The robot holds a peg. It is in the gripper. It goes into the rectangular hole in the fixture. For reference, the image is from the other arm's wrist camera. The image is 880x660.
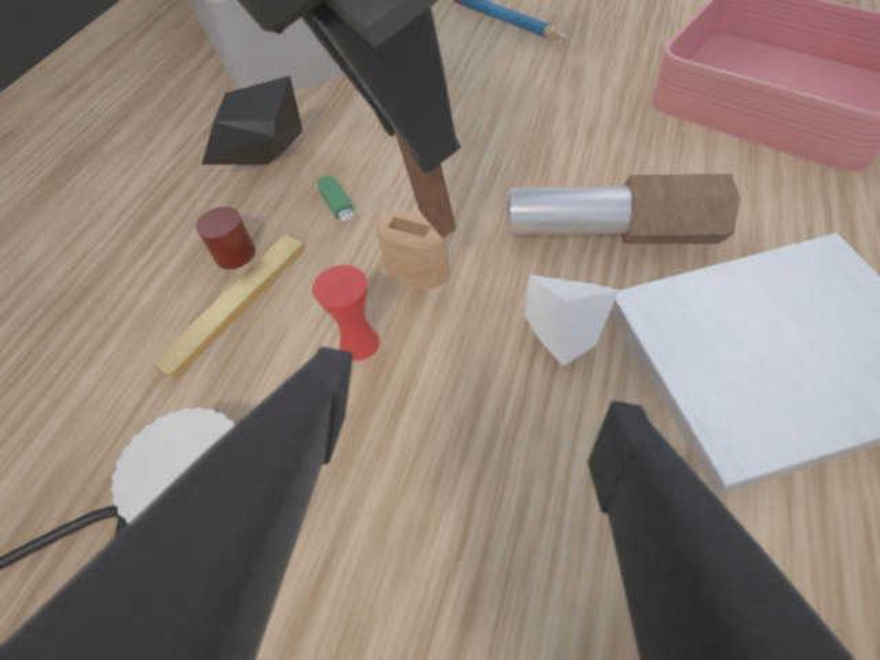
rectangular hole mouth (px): (409, 226)
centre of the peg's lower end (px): (437, 220)
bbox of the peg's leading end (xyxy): [419, 203, 456, 238]
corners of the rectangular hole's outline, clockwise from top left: (394, 216), (431, 226), (424, 237), (386, 227)
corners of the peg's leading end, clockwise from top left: (419, 211), (433, 203), (456, 229), (442, 238)
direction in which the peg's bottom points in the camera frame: [0.17, 0.50, 0.85]
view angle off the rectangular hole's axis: 47 deg
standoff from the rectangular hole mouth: 16 mm
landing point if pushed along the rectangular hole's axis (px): (440, 245)

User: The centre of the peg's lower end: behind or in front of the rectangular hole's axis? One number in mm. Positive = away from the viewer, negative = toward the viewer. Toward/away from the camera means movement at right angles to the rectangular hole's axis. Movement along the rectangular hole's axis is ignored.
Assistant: -15

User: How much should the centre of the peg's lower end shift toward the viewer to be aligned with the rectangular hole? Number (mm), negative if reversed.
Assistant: -15

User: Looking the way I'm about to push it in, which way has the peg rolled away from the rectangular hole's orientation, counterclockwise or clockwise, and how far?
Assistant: Clockwise, 35°.

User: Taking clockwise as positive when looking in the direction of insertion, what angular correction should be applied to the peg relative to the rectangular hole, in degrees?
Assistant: -35°

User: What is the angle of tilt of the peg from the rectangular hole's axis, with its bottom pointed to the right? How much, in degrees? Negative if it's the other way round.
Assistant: +6

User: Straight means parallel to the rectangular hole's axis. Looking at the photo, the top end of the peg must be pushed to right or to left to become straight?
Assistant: right
